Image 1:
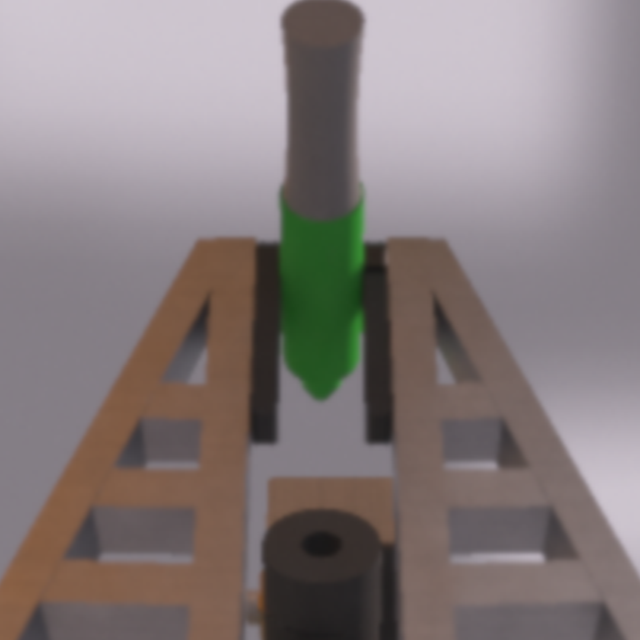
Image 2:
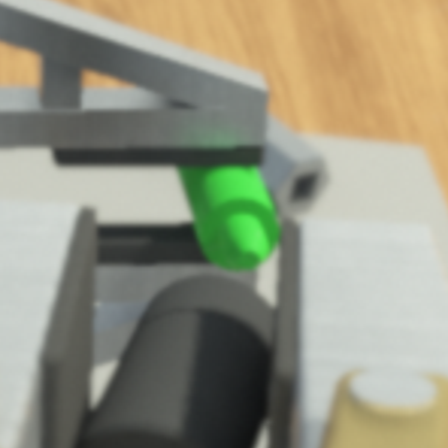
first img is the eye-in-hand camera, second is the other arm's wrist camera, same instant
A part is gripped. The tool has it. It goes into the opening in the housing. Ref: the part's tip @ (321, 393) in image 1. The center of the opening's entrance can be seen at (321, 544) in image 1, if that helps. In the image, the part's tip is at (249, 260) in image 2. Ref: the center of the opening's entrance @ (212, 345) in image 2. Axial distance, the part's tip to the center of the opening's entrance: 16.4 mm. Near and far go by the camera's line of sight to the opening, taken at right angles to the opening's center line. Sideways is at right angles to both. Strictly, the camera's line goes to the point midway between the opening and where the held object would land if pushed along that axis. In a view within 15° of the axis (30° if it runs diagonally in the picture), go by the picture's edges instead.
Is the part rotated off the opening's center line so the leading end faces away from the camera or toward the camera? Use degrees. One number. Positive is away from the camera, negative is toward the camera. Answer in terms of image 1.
18
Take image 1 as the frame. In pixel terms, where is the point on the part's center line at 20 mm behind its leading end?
(321, 228)
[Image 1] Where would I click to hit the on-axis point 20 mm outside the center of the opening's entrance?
(321, 358)
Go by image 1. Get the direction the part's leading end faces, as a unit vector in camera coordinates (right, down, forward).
[0.00, 0.76, 0.65]
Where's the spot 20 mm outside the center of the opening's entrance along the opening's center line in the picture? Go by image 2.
(256, 242)
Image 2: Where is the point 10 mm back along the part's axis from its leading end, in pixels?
(231, 212)
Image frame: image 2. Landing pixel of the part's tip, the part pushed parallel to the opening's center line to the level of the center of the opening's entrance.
(212, 346)
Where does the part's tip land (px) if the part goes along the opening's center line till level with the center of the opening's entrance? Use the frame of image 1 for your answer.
(321, 544)
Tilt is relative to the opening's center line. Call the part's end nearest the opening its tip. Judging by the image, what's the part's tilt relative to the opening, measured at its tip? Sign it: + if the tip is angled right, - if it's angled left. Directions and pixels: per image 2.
17°
